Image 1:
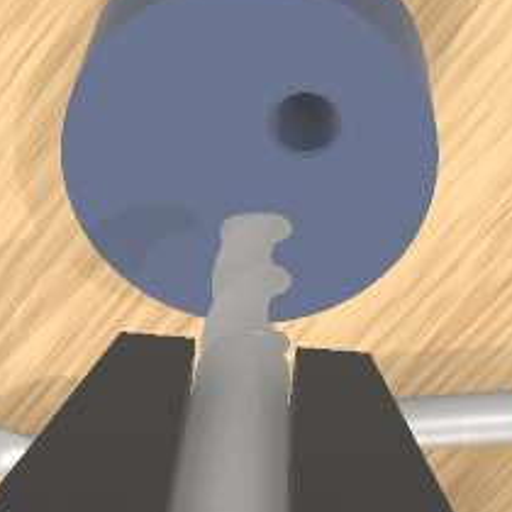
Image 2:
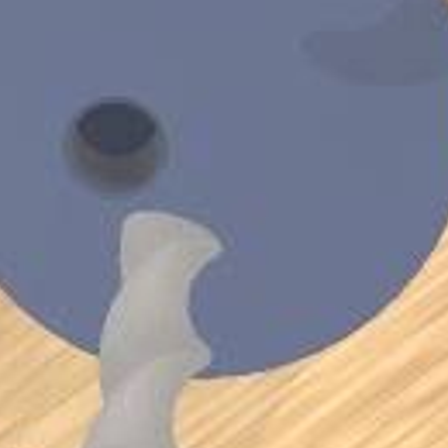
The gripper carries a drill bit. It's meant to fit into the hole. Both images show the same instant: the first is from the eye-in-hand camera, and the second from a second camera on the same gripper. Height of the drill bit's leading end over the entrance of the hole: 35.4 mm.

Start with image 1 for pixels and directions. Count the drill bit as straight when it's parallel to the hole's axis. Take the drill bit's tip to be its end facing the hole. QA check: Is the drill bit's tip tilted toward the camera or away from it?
The tip is tilted 12° away from the camera.
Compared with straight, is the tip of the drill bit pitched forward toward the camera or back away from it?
The tip is pitched back away from the camera.
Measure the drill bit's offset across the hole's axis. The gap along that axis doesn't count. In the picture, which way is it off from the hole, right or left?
left
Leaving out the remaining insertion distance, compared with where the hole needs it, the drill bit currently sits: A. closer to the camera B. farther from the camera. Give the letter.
A
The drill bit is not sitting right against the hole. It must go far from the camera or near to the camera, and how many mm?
Far from the camera, by 1 mm.
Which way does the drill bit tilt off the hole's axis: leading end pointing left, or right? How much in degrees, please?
0°
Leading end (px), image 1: [256, 228]
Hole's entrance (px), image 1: [305, 124]
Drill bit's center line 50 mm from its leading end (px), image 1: [244, 359]
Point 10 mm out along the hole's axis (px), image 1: [304, 152]
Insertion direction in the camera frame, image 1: [-0.04, -0.39, 0.92]
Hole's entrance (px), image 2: [115, 148]
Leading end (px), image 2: [172, 236]
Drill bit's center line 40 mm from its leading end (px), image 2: [143, 443]
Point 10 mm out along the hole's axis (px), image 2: [114, 164]
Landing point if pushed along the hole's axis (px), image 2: [167, 172]
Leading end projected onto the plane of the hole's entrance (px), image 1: [265, 118]
